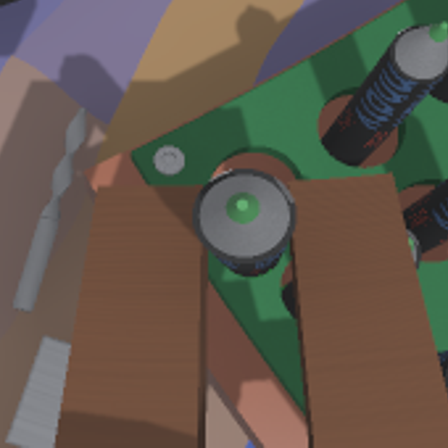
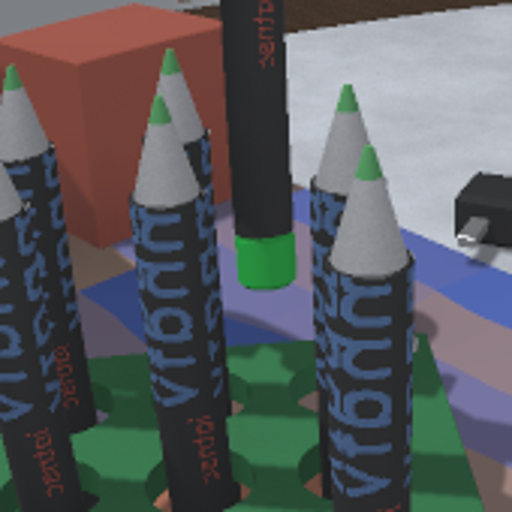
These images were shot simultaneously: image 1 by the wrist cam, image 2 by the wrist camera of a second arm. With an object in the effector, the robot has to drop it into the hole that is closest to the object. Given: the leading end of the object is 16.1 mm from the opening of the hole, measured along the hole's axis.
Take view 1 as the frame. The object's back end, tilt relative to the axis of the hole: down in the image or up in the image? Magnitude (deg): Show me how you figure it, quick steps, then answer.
Leading end at [251, 250]
50 mm back along its center line: [248, 234]
If it were straight, that would be at [293, 204]
The difference has a component of 30.1 px down in the image
At about 6.81 px/mm, that's 30.1 / 6.81 = 4.4 mm
Its back end leans asin(4.4 / 50) = 5° that way, so its leading end points up in the image
So: 5° down
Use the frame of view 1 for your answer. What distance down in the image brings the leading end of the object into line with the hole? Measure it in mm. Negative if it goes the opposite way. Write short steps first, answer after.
Leading end at [251, 250], hole at [257, 187]
Gap along the axis ≈ 16.1 mm
Pushed straight in, it lands at [241, 260]
Its miss has a component of 73.0 px down in the image
Scale that way ≈ 4.75 px/mm
Offset = 73.0 / 4.75 = 15.4 mm
So: -15.4
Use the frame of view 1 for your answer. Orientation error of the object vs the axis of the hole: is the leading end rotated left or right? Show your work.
Leading end at [251, 250]
50 mm back along its center line: [248, 234]
If it were straight, that would be at [293, 204]
The difference has a component of 45.4 px left
At about 7.51 px/mm, that's 45.4 / 7.51 = 6.0 mm
Its back end leans asin(6.0 / 50) = 7° that way, so its leading end points right
So: right
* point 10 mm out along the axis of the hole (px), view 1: [264, 178]
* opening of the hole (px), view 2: [338, 385]
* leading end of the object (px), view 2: [268, 283]
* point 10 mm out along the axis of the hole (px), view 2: [337, 337]
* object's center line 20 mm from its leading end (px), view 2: [260, 175]
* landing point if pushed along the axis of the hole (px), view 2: [272, 359]
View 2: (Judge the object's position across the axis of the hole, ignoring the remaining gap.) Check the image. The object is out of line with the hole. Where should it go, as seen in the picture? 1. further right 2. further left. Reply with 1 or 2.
1
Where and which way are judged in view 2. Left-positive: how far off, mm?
11.9 mm
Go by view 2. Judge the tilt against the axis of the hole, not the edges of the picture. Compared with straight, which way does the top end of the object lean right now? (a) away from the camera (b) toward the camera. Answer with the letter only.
a
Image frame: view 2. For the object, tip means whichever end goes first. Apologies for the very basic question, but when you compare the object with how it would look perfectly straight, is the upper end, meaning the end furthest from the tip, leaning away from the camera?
Yes
